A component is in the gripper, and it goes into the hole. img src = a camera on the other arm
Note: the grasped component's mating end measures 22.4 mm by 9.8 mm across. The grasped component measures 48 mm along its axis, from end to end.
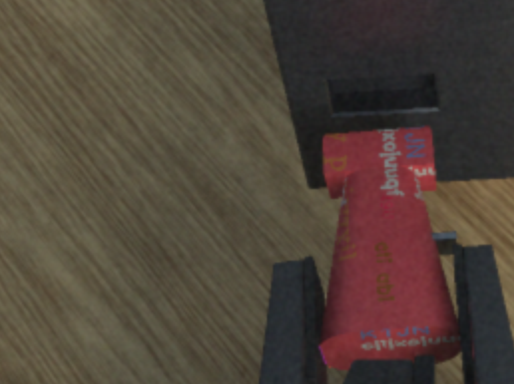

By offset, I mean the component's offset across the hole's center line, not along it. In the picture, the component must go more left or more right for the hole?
More right
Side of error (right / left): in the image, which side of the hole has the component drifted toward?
Left
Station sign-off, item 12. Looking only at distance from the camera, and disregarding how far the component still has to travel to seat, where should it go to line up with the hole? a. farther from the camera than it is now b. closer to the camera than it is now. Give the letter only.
b
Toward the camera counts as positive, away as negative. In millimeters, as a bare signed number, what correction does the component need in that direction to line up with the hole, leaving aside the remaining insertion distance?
2.1
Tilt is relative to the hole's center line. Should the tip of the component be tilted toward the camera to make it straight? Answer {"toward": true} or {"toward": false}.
{"toward": false}
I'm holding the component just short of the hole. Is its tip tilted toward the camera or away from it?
Toward the camera.
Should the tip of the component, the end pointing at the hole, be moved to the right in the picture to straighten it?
Yes
